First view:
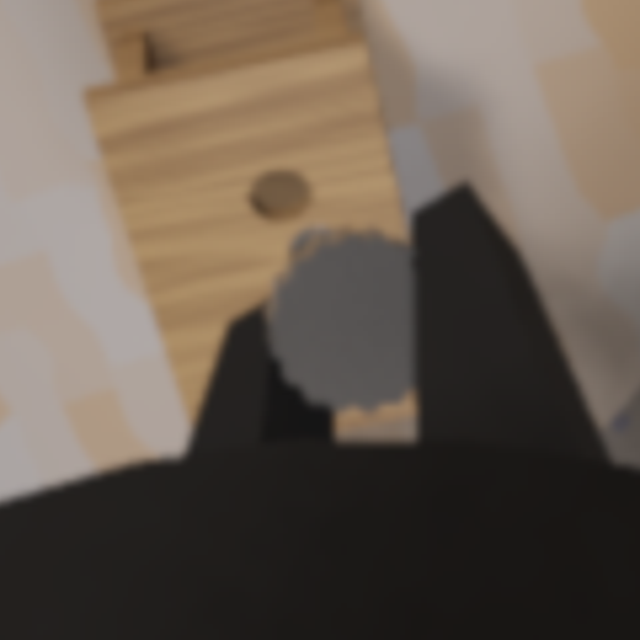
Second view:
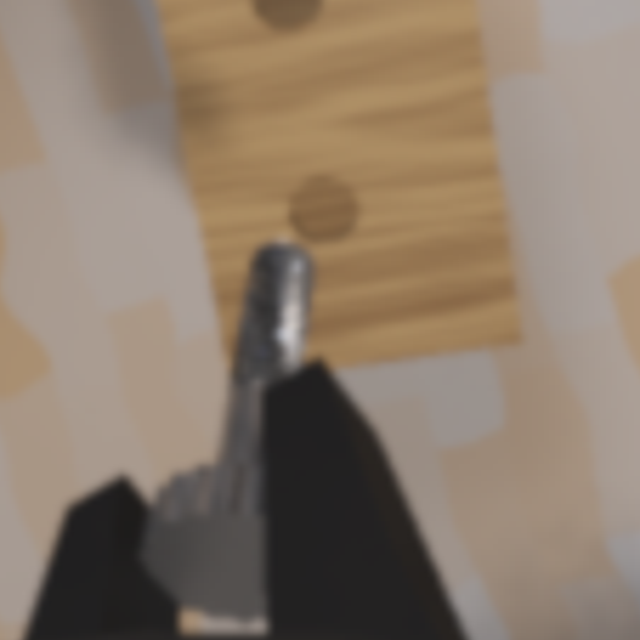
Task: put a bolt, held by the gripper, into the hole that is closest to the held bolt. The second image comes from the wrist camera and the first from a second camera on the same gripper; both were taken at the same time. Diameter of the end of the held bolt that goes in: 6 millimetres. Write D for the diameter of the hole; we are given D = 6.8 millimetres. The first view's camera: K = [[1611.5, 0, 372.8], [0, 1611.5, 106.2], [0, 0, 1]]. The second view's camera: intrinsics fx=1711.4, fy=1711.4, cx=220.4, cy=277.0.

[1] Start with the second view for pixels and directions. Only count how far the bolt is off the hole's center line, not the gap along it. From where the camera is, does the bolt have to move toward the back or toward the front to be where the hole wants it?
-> front
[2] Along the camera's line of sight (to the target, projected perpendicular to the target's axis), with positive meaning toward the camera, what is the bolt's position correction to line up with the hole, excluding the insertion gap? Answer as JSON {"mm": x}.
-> {"mm": 1.8}
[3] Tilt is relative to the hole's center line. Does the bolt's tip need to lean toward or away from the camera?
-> It needs to lean away from the camera.
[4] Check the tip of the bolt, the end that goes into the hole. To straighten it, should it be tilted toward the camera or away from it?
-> Away from it
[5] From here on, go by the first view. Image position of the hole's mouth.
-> (280, 195)
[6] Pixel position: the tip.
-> (317, 255)
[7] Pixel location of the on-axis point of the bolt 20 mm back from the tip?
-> (340, 292)
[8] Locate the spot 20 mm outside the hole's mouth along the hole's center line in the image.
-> (288, 314)
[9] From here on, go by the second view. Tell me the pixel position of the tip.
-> (283, 262)
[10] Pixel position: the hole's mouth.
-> (323, 210)
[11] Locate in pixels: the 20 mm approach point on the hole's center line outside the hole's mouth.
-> (316, 273)
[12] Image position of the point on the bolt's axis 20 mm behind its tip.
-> (255, 434)
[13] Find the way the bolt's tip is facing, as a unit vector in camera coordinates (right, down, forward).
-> [0.14, -0.70, 0.70]
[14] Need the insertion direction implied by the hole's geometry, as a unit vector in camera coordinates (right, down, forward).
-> [0.09, -0.30, 0.95]
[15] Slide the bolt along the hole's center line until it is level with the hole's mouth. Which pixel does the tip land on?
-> (290, 223)
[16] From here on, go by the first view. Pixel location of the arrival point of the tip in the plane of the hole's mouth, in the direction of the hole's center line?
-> (310, 183)
